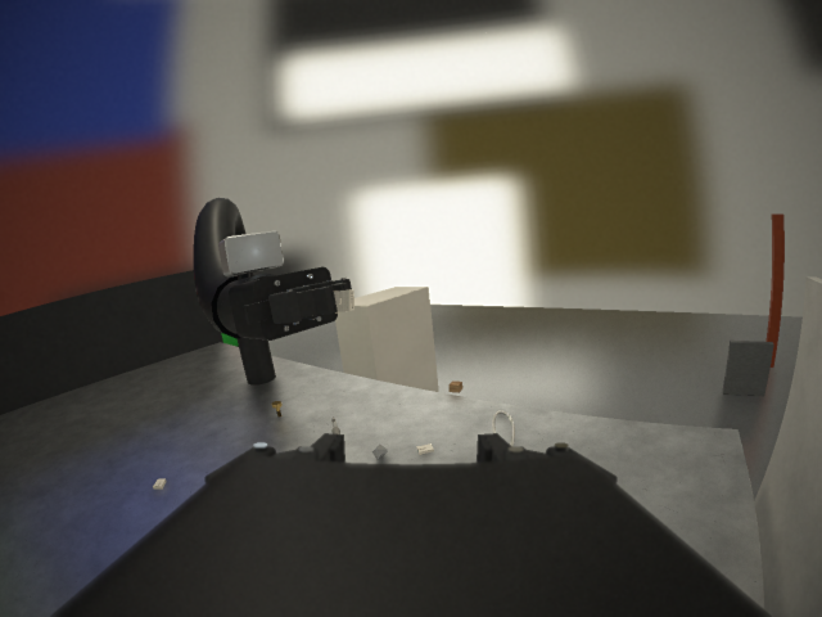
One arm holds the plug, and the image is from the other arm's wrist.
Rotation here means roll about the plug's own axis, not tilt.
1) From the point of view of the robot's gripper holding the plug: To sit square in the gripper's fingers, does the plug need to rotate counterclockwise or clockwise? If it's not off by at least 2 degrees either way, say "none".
Clockwise

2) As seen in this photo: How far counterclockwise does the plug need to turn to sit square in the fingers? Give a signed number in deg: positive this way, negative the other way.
12
